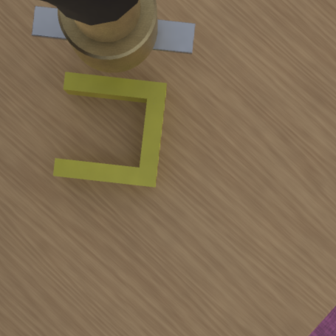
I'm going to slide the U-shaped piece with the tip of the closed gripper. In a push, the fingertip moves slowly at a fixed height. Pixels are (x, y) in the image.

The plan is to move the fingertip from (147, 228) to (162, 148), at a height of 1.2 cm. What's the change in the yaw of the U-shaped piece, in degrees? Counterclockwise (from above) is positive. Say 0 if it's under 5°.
19
